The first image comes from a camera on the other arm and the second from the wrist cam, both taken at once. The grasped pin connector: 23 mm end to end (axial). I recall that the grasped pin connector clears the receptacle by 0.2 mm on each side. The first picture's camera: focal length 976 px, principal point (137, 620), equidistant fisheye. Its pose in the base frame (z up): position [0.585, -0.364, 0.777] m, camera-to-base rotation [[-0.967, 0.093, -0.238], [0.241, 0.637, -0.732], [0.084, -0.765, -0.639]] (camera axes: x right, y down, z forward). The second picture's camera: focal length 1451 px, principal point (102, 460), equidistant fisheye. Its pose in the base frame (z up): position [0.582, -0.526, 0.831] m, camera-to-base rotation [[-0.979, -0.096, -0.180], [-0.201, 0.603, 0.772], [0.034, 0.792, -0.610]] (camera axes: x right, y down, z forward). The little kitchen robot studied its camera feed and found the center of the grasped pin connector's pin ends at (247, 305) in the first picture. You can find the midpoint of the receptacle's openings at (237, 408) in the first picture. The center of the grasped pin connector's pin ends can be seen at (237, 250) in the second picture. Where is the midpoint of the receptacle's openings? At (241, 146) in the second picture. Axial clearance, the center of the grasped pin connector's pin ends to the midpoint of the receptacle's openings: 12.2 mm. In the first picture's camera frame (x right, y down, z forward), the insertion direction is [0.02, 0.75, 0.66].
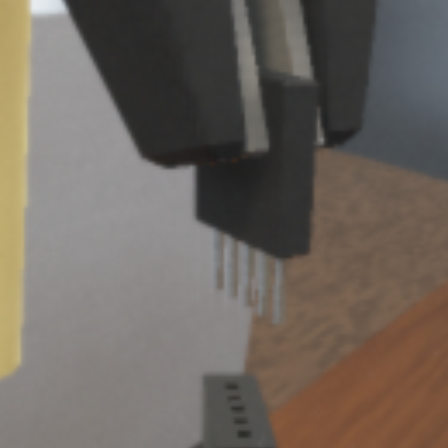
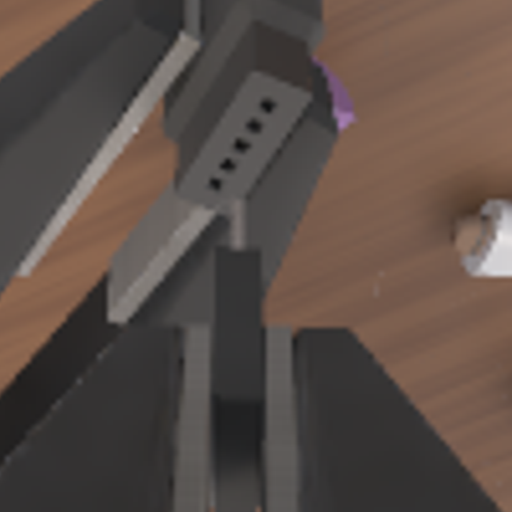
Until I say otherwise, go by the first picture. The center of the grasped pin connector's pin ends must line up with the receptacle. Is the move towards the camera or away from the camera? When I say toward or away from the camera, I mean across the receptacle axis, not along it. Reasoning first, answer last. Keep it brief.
The first picture: tip at (247, 305), receptacle at (237, 408)
The second picture: tip at (237, 250), receptacle at (241, 146)
Let g be the gap along the axis, d the offset away from the first picture's camera, and s the offset to the right in the first picture
s ≈ 0.6 mm
In the first picture it looks 10.1 mm out along the axis: 0.88 g + 0.48 d = 10.1
In the second picture it looks 8.7 mm out along the axis: 0.62 g - 0.64 d + 0.46 s = 8.7
Solving: g = 12.2 mm, d = -1.3 mm
Answer: Away

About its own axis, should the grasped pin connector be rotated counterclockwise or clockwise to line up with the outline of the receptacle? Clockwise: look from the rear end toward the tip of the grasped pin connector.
Clockwise
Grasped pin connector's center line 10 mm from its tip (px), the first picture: (250, 206)
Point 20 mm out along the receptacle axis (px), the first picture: (243, 225)
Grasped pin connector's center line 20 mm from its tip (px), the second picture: (237, 430)
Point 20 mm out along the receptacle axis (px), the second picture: (240, 303)
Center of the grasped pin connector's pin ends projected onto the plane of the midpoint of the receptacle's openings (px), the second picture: (238, 158)
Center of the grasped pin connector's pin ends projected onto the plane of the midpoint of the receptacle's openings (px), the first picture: (243, 414)

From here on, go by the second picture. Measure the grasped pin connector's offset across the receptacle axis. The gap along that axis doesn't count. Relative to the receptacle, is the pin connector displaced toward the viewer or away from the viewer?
Away from the viewer
